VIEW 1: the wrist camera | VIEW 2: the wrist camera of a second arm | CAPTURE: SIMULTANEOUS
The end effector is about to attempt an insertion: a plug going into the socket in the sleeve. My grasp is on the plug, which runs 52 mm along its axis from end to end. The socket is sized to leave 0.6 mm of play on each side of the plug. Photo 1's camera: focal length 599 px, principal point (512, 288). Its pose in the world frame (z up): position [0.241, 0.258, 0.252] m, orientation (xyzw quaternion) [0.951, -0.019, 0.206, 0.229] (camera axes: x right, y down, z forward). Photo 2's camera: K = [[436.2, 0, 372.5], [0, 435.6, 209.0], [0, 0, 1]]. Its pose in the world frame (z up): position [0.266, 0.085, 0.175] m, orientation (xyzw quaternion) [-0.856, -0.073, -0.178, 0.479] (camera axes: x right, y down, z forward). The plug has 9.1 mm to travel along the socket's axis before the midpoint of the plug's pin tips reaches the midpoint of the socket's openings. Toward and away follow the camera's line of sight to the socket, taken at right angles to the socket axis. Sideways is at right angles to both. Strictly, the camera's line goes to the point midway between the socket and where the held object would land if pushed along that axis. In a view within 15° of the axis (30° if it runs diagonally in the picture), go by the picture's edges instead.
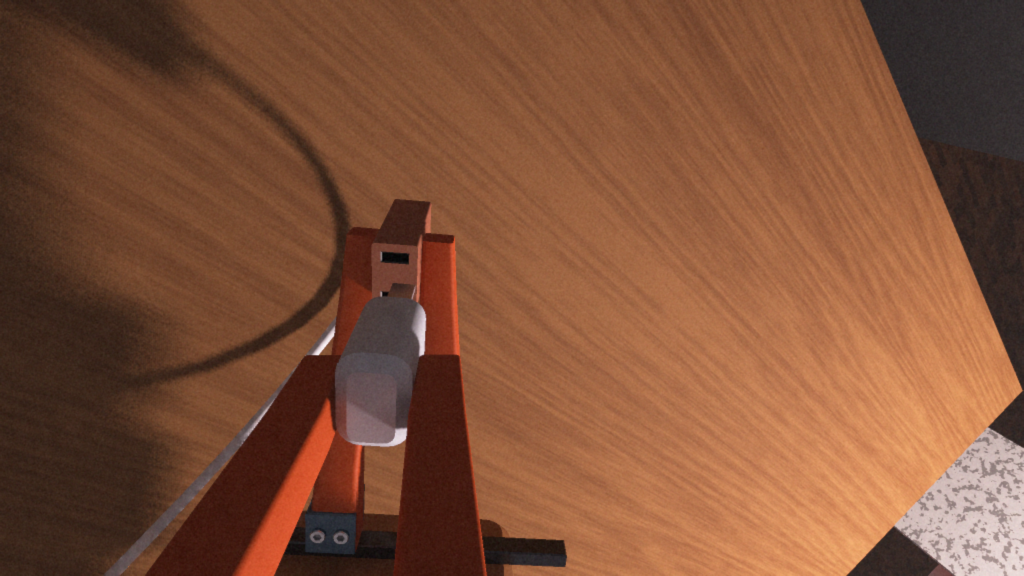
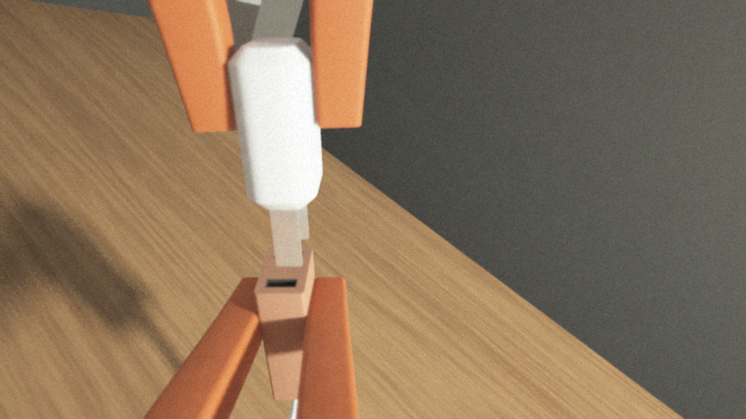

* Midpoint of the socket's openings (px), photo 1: (394, 277)
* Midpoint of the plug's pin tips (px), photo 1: (403, 306)
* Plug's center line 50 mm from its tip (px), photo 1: (372, 404)
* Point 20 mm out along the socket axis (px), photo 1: (383, 308)
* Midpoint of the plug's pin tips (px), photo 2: (293, 251)
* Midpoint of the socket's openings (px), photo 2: (285, 268)
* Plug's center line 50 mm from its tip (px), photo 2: (274, 50)
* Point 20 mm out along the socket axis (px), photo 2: (277, 207)
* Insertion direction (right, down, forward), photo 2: [0.00, 0.86, 0.51]
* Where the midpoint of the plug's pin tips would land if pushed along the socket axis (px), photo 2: (296, 278)
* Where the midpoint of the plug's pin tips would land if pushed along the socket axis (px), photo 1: (407, 292)
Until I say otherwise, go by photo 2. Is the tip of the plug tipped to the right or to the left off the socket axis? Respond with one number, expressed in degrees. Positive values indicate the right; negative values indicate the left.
-0.8
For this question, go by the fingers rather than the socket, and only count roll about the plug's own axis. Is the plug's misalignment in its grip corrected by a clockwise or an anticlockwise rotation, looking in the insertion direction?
Anticlockwise
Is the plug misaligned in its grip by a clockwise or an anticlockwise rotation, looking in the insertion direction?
Clockwise
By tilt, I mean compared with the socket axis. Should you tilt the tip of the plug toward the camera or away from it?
away
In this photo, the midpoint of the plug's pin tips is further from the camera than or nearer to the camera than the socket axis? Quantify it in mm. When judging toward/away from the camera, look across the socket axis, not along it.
Nearer, 5.3 mm
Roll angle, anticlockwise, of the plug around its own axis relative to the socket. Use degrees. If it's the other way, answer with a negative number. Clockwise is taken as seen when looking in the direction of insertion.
-0.4
